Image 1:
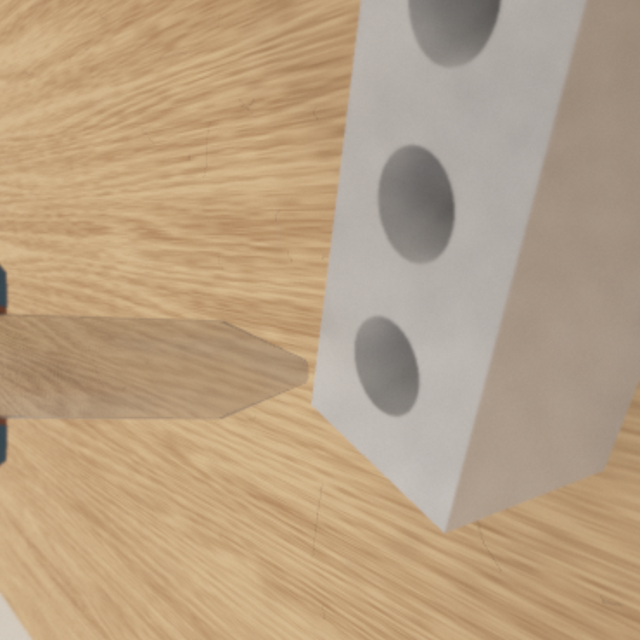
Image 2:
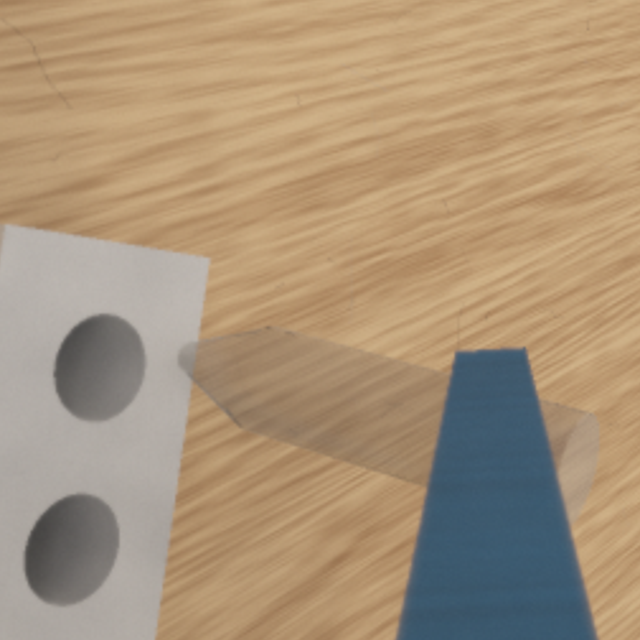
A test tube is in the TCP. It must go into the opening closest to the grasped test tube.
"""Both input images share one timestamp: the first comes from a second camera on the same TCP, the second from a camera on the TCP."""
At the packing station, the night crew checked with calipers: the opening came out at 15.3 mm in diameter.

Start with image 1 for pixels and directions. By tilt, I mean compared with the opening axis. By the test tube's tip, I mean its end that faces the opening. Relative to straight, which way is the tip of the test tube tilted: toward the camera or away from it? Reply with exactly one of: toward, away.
toward
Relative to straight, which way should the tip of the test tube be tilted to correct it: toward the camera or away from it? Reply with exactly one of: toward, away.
away
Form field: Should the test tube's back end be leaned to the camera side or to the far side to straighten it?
The back end should be leaned 8° to the camera side.
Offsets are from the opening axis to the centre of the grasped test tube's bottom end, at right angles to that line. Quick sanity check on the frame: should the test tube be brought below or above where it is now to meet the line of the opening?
Below
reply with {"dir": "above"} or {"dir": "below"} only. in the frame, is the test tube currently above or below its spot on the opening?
{"dir": "above"}
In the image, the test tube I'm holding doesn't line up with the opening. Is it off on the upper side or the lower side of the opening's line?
upper
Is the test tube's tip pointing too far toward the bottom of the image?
Yes
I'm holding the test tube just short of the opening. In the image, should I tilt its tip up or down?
Up
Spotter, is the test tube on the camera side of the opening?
No
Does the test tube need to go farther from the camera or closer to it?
Closer to the camera, by 8 mm.
